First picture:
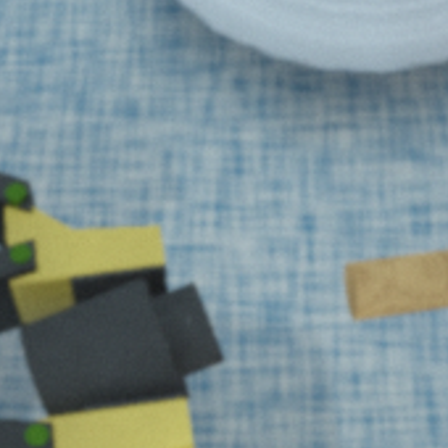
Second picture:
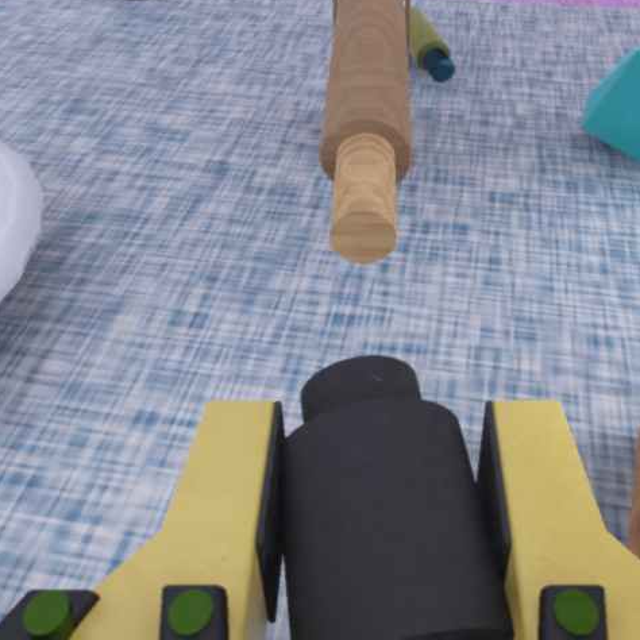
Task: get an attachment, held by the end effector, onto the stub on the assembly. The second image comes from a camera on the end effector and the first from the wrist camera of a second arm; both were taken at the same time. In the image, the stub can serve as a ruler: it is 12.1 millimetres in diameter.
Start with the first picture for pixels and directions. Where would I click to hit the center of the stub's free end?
(350, 292)
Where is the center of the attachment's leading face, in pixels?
(210, 321)
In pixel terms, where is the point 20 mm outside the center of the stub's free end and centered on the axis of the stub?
(254, 305)
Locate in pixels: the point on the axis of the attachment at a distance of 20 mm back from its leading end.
(120, 356)
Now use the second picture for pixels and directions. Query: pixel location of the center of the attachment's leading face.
(358, 387)
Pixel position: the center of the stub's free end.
(363, 238)
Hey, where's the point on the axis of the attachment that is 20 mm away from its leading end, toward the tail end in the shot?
(382, 522)
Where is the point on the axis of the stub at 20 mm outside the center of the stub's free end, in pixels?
(360, 320)
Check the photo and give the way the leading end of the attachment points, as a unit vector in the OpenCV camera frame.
[-0.18, -0.67, 0.72]
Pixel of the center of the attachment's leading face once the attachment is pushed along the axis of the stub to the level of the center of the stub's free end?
(363, 258)
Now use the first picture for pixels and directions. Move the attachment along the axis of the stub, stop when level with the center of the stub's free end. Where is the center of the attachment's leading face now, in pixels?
(348, 302)
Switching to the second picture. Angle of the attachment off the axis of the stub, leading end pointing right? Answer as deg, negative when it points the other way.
-10.8
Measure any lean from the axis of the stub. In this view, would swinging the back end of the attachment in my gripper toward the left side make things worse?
No
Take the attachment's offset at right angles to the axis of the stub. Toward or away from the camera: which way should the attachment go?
Toward the camera
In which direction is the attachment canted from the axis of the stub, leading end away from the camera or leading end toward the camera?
Toward
